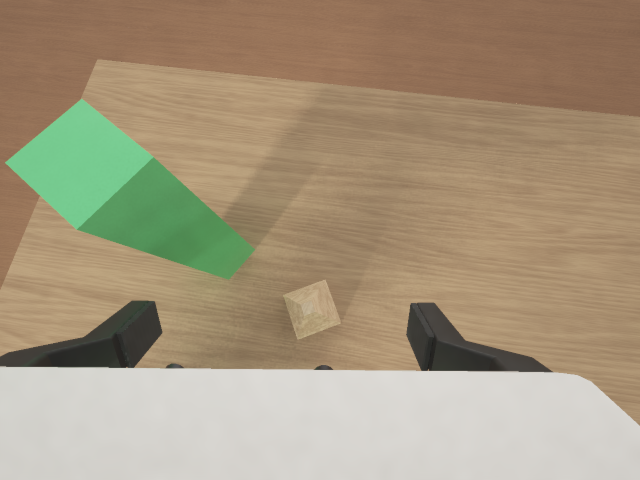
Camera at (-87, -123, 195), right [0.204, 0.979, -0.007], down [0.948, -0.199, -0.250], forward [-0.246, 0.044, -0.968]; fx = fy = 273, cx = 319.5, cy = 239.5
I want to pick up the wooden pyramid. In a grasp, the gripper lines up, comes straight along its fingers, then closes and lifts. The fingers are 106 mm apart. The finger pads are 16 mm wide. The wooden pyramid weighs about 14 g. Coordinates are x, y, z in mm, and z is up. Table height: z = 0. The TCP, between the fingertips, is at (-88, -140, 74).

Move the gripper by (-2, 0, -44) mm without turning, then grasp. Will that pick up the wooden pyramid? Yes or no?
Yes

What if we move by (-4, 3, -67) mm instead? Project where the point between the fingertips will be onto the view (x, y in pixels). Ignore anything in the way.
(299, 307)

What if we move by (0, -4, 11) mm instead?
(268, 321)
